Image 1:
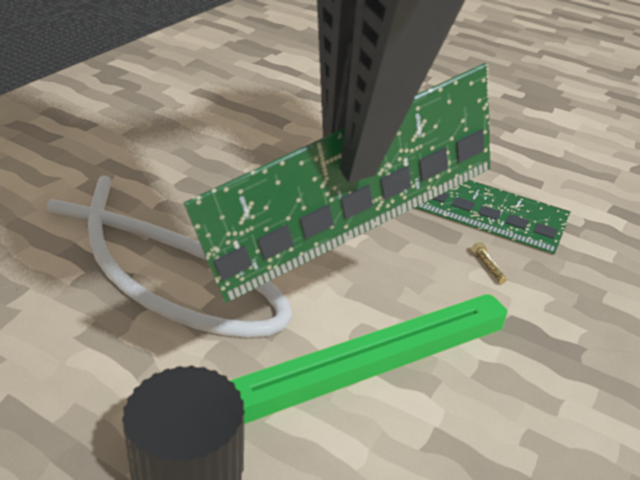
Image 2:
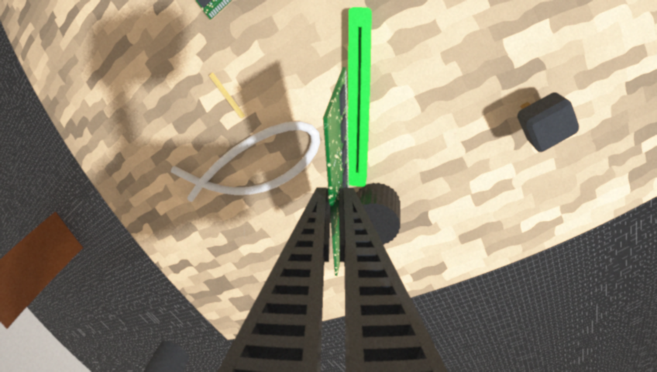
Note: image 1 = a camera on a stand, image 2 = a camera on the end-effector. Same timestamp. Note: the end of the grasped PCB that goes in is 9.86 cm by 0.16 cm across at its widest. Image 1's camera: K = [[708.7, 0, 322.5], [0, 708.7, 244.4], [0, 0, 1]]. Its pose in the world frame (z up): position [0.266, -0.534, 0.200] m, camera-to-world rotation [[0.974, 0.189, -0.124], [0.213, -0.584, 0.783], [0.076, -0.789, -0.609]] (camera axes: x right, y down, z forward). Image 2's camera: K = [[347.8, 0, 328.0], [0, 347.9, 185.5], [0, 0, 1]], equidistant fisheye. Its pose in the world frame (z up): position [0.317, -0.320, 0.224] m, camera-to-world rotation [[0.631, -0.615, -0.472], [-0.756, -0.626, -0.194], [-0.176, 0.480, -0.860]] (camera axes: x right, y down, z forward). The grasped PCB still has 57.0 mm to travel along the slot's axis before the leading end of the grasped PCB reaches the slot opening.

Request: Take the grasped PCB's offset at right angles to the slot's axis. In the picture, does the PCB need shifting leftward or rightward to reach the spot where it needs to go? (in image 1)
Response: It needs shifting rightward.
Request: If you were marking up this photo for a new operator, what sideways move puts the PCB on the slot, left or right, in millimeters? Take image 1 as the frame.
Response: Right, 9 mm
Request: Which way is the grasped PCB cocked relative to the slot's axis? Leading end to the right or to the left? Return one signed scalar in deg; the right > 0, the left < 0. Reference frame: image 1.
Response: 14
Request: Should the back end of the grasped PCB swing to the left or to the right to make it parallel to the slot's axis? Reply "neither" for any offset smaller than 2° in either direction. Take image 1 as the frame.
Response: right
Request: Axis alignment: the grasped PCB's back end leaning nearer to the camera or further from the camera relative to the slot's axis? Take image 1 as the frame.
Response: nearer
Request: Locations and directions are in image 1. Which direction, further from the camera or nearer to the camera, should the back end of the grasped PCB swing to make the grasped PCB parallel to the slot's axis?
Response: further
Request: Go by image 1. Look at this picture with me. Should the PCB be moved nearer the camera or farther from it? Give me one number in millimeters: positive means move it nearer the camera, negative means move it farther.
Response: -7 mm
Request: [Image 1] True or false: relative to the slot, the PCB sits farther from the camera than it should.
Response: False
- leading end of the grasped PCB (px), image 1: x=363, y=232
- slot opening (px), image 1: x=373, y=346
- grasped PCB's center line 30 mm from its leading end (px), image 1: x=349, y=157
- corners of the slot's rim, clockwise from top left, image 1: x=256, y=384, x=471, y=310, x=473, y=313, x=258, y=388
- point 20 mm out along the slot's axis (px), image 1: x=379, y=307
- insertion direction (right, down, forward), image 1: [-0.08, 0.79, 0.61]
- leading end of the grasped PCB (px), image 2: x=346, y=156
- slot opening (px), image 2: x=358, y=104
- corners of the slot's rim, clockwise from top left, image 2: x=358, y=30, x=361, y=30, x=358, y=170, x=355, y=170
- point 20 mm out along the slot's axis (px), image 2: x=355, y=113
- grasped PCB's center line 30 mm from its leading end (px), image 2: x=336, y=199
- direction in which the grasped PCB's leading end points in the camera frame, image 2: [0.20, -0.70, 0.69]
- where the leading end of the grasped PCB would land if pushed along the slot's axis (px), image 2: x=358, y=121
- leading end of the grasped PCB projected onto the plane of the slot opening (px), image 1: x=346, y=355
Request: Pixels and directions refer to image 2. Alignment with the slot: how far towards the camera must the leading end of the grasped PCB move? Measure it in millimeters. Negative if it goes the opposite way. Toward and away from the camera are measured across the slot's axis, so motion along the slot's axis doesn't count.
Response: 11
